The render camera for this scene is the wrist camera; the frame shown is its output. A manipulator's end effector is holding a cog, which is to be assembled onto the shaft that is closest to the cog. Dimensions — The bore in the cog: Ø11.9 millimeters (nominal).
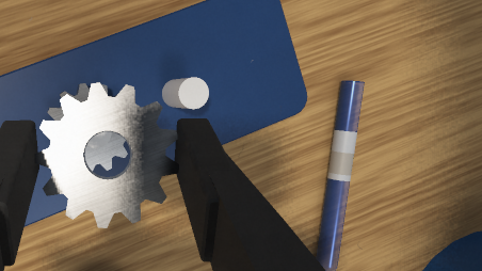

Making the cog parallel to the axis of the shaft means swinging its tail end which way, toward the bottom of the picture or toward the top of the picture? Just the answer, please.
down
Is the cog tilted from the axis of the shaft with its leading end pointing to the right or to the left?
right
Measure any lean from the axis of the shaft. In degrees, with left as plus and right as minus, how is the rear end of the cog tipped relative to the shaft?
+8°
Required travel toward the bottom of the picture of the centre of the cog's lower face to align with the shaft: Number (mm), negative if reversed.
-2
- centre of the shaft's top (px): (95, 132)
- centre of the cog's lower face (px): (107, 154)
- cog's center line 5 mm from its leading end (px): (107, 154)
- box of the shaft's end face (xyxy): [79, 115, 111, 148]
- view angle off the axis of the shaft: 8°
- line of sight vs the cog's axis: 1°
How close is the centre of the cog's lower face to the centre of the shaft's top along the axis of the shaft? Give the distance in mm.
Can't tell exactly when looking along the axis: roughly 31 to 48 mm. A look from the side would settle it.
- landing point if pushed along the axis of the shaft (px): (90, 138)
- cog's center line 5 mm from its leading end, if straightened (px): (110, 157)
